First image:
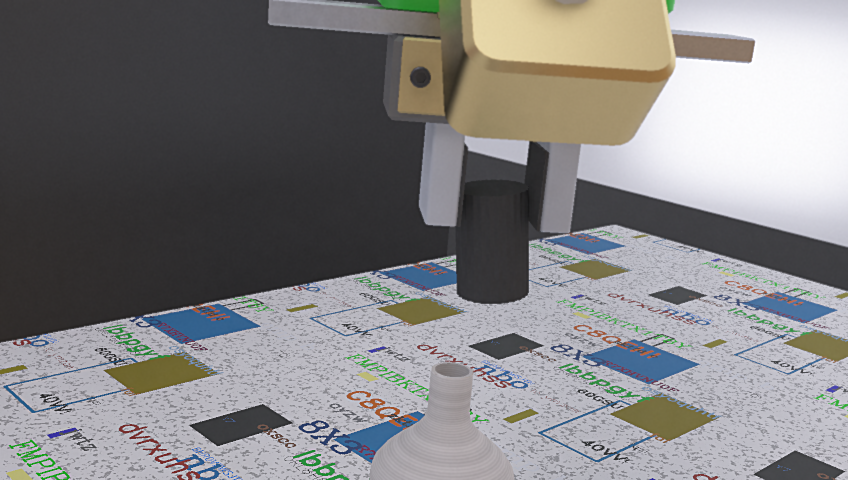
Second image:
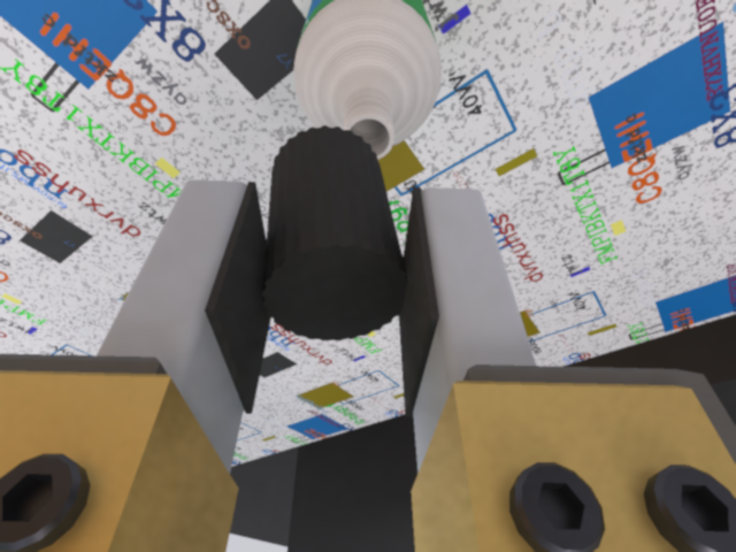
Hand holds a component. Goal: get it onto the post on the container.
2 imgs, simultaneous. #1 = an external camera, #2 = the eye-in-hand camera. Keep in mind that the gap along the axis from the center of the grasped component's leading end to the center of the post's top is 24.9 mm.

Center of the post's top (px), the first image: (452, 370)
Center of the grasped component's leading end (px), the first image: (492, 292)
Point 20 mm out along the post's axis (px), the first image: (458, 300)
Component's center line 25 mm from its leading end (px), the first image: (491, 198)
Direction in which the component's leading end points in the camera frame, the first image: [0.03, 0.96, 0.28]
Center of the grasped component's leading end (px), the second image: (326, 176)
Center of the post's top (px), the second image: (368, 139)
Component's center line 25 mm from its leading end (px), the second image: (336, 283)
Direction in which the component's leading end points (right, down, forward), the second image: [-0.11, -0.73, 0.68]
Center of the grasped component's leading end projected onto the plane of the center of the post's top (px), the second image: (333, 110)
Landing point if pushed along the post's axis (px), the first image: (483, 380)

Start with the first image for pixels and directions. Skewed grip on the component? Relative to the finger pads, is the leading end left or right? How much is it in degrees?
Right, 7°

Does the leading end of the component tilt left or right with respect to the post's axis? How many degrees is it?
Right, 6°

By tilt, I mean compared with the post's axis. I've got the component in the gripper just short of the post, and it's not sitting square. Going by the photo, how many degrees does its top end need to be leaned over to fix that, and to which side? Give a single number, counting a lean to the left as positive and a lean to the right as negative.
-6°

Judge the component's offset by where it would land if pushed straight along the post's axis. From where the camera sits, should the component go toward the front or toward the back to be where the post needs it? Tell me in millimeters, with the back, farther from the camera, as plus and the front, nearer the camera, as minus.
+5 mm

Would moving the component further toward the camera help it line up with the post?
No

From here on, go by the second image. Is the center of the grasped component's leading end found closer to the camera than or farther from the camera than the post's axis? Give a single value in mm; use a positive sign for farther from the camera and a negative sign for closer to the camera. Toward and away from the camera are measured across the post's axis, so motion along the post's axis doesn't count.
-6

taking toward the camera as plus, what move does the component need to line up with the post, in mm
-6 mm

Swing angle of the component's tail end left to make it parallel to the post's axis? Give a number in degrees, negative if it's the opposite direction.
6
